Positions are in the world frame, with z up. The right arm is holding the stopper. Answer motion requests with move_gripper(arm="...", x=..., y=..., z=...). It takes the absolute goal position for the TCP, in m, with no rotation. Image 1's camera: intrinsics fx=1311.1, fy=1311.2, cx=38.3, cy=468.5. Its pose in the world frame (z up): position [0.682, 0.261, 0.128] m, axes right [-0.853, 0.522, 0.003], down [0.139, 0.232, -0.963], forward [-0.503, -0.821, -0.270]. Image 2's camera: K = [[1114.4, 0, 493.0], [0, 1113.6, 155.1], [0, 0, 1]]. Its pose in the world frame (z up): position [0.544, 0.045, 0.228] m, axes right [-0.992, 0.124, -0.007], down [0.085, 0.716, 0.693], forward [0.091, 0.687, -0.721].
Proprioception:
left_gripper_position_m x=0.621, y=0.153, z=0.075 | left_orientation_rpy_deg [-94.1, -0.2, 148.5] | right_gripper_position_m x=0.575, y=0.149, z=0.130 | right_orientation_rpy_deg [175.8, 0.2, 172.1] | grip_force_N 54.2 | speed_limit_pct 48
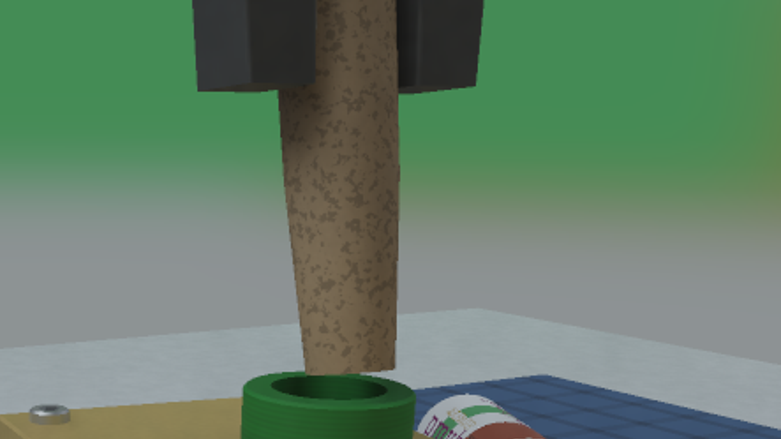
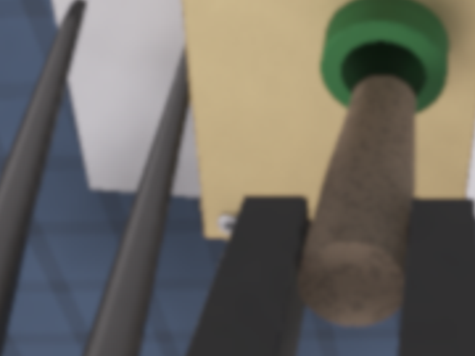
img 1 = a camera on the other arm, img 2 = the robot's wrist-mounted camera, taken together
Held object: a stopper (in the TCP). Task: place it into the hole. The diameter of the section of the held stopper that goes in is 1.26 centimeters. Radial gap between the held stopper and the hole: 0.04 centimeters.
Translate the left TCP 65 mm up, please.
move_gripper(arm="left", x=0.621, y=0.153, z=0.140)
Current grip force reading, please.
54.2 N
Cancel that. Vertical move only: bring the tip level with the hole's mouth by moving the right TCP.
move_gripper(arm="right", x=0.575, y=0.149, z=0.127)
